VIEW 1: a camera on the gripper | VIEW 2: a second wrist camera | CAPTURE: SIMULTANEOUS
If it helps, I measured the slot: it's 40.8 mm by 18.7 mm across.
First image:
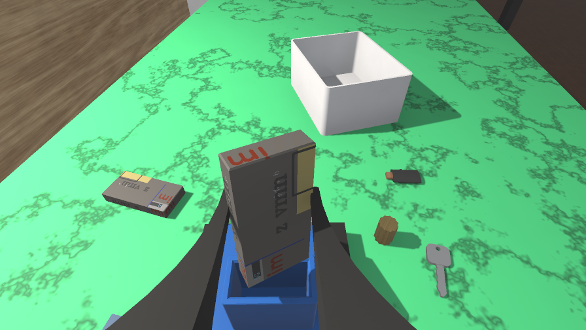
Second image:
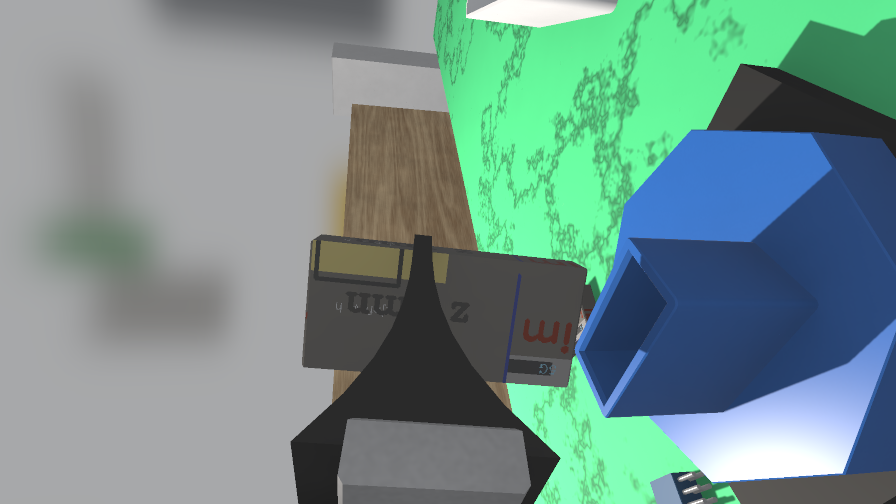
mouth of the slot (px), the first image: (270, 277)
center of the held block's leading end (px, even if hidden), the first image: (275, 264)
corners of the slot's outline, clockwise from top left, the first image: (234, 261), (307, 260), (309, 295), (229, 296)
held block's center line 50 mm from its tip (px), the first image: (270, 190)
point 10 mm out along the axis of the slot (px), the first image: (269, 269)
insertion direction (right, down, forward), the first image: [0.00, 0.71, 0.70]
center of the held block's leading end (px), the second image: (571, 323)
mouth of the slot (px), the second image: (615, 330)
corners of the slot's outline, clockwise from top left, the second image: (628, 254), (662, 303), (603, 401), (581, 351)
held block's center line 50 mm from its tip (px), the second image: (390, 306)
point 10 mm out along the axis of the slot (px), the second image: (583, 331)
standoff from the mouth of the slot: 14.6 mm
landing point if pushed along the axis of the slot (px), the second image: (619, 322)
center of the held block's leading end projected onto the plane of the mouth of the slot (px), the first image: (276, 277)

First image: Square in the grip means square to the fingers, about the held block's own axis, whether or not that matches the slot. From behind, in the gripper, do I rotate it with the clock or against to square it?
with

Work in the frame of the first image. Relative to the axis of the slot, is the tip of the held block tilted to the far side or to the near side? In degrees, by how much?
near side, 7°

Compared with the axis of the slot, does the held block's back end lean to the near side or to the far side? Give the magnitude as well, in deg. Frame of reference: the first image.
far side, 7°

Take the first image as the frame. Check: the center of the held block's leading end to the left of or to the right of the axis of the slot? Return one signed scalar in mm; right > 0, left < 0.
3.0

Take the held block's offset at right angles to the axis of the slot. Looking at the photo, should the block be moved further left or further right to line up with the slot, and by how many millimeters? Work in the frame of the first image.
Further left, 3.0 mm

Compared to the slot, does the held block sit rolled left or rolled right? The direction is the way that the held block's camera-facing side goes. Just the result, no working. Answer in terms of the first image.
right

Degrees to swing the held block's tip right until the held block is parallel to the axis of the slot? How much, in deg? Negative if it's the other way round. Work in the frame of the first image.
1
